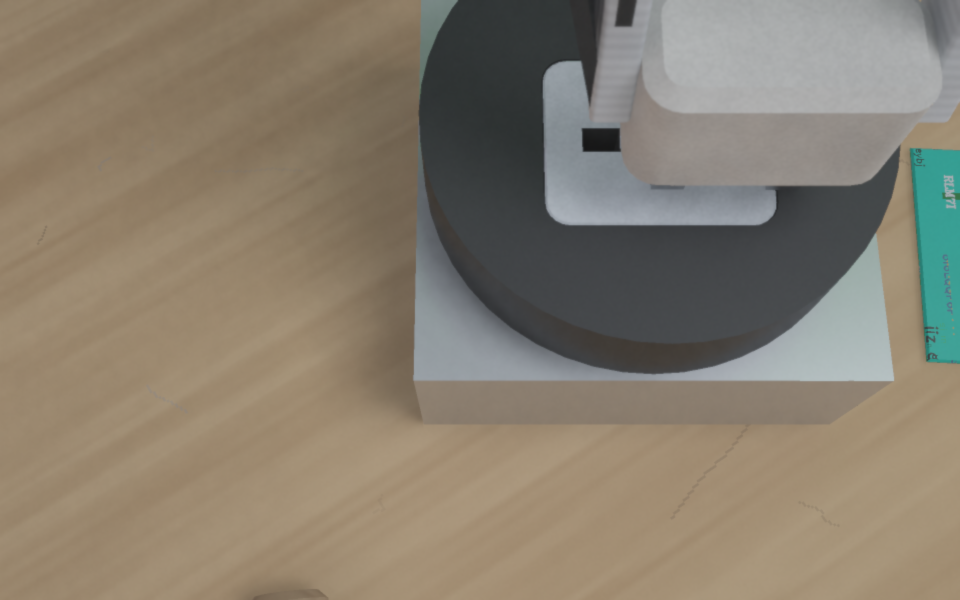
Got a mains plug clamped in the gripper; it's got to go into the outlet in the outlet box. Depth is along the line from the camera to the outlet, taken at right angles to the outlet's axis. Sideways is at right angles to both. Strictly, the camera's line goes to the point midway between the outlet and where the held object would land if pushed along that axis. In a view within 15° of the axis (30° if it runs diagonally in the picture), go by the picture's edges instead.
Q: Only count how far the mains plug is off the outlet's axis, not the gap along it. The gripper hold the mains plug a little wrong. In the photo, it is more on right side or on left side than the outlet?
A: Right side
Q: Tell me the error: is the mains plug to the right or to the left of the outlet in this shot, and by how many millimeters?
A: To the right, 14.7 millimeters
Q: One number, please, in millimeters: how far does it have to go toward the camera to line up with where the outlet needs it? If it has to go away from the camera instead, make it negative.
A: -3.1 mm
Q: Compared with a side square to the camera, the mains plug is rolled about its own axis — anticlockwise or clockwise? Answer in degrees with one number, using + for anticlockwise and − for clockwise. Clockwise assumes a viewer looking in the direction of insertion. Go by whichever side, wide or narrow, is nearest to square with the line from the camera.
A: 28
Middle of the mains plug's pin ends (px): (723, 181)
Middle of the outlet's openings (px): (657, 140)
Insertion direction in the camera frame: [0.00, 0.31, 0.95]
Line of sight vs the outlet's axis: 28 degrees
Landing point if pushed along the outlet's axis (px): (723, 181)
